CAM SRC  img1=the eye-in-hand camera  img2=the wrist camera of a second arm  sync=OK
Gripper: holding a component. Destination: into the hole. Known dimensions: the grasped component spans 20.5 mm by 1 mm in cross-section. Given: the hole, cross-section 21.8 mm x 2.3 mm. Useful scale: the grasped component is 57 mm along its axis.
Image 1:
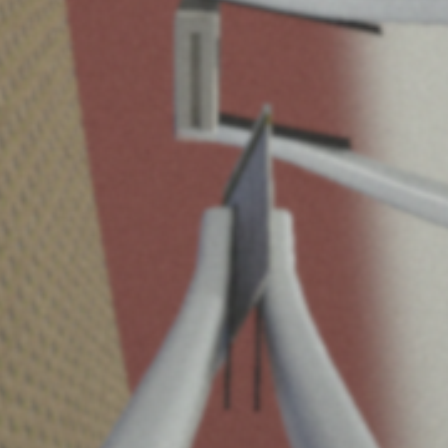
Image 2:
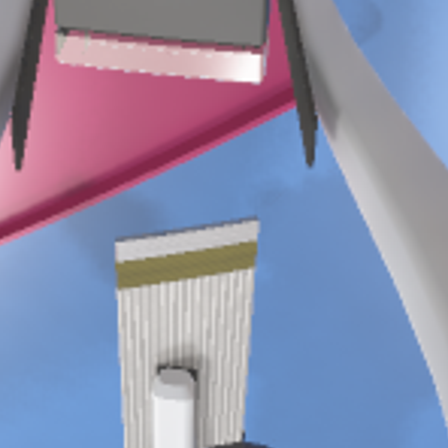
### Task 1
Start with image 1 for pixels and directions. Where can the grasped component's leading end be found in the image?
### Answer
(246, 149)
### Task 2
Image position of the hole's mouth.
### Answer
(194, 81)
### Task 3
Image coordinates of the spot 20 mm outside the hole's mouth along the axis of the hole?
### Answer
(187, 118)
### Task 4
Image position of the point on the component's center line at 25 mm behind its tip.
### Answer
(244, 212)
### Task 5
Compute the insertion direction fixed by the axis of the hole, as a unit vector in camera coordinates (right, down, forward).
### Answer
[0.01, -0.29, 0.96]
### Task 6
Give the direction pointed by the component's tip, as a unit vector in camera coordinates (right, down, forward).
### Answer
[0.01, -0.29, 0.96]
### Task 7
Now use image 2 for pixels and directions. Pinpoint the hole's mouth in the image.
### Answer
(163, 57)
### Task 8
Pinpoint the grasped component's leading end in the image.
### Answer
(187, 229)
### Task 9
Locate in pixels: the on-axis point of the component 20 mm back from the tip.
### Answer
(186, 320)
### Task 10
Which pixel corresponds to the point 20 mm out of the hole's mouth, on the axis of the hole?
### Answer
(163, 165)
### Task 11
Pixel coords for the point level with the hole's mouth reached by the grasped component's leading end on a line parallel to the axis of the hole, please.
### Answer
(188, 109)
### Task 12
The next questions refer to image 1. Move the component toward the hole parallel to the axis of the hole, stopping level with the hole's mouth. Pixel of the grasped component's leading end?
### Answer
(247, 106)
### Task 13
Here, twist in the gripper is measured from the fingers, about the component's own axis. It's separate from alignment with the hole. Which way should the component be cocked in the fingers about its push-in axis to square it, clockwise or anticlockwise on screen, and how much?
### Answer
anticlockwise, 23°
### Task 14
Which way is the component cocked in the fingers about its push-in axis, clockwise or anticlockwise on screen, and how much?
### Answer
clockwise, 23°
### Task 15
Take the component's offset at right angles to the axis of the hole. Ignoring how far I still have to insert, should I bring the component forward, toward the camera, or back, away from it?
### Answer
I should bring it forward.
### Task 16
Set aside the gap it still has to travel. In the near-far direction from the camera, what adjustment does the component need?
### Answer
Move it nearer the camera.
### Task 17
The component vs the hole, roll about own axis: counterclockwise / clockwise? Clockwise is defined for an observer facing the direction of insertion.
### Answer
clockwise
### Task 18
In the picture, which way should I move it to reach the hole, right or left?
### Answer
left
